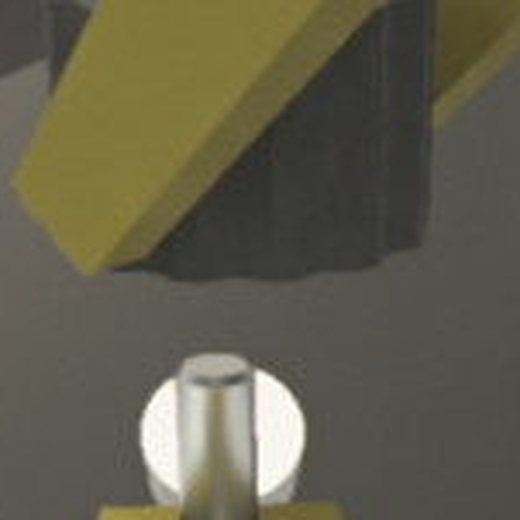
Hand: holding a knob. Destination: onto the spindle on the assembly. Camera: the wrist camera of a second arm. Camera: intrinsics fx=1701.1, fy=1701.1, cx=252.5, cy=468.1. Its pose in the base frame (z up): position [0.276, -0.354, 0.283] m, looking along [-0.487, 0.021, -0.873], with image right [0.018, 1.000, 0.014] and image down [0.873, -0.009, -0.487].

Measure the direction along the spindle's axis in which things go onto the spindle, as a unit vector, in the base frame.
[0.60, 0.02, -0.80]
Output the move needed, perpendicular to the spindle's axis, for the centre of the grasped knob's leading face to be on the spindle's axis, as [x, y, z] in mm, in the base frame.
[3.0, -2.3, 2.2]
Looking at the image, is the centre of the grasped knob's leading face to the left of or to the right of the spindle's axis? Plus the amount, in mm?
2 mm right
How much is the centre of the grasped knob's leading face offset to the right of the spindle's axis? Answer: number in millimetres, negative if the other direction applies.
2
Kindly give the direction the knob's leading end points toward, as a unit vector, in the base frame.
[0.60, 0.01, -0.80]
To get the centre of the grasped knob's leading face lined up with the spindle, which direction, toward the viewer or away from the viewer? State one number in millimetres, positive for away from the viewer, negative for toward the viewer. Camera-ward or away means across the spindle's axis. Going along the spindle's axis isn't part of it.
-4
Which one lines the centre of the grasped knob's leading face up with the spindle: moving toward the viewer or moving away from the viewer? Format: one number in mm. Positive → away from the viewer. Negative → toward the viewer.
-4
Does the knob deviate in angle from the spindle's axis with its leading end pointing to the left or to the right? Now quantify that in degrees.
0°
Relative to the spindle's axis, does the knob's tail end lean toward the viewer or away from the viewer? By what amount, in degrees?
0°
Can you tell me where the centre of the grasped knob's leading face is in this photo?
(242, 227)
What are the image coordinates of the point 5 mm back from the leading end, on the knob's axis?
(241, 159)
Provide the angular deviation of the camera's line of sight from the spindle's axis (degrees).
70
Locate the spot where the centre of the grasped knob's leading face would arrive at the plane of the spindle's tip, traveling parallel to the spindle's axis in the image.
(245, 347)
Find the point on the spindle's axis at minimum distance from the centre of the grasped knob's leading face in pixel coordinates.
(211, 241)
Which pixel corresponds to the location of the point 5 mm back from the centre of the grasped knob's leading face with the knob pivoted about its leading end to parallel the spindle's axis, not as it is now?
(241, 159)
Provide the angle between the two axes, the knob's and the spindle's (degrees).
0
